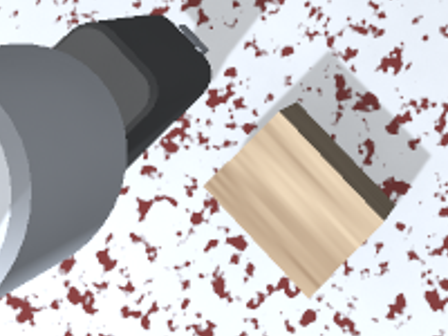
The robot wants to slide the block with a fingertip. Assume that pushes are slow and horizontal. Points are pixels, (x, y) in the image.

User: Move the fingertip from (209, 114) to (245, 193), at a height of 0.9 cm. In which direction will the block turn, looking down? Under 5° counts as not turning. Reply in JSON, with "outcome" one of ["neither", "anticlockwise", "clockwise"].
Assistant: {"outcome": "anticlockwise"}

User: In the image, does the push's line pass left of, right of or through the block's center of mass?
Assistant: Left of it

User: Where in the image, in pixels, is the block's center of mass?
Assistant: (302, 196)

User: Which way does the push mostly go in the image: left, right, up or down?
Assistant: down
